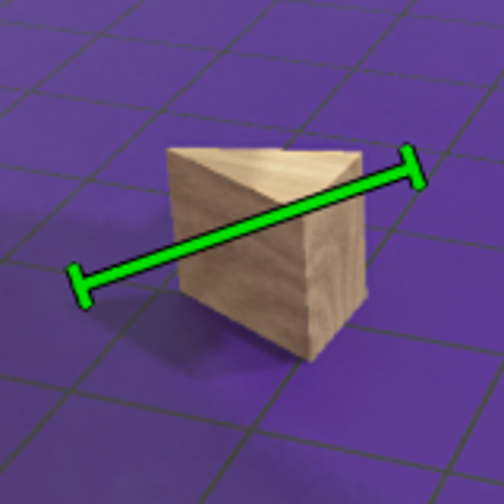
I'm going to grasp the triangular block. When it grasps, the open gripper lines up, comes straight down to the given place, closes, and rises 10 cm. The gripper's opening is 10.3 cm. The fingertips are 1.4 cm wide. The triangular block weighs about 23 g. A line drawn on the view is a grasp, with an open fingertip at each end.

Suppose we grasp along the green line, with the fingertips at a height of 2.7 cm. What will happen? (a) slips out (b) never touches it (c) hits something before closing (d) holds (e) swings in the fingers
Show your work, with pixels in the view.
Open fingertips: (79, 286) and (412, 167)
Way in: clear.
The fingers overlap it by 1.8 cm from their tips.
Width at the pads: 2.0 cm
Once gripped, the pads press on it about 20° from head-on.
Weight: about 23 g
Center of mass: (280, 244), 0.7 cm horizontally from the middle of where it's gripped
The pads can hold that.
Answer: d
